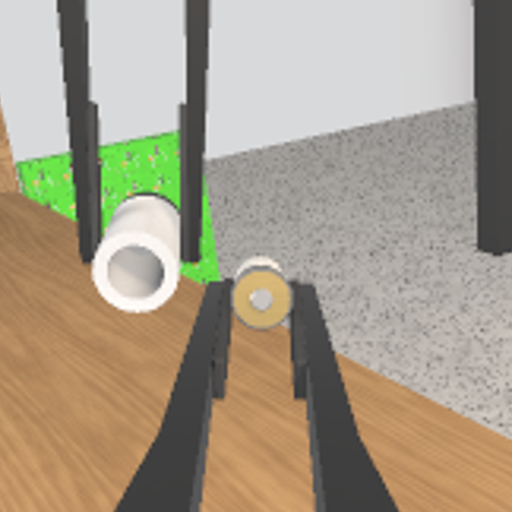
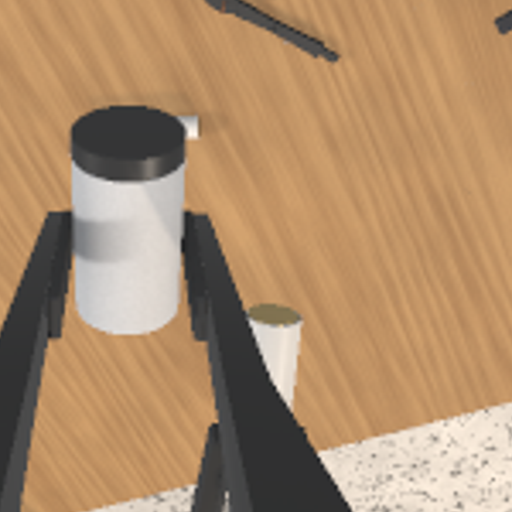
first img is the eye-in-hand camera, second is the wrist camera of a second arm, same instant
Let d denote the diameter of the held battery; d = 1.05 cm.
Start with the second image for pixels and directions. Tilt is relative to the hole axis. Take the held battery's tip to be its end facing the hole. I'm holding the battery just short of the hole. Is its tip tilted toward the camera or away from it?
Away from the camera.

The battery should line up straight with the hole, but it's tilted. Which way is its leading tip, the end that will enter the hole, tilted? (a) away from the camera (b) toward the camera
a

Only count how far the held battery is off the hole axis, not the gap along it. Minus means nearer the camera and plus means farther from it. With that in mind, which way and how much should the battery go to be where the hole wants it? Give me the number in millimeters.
-3.5 mm

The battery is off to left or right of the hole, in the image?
Right

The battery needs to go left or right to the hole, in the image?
Left
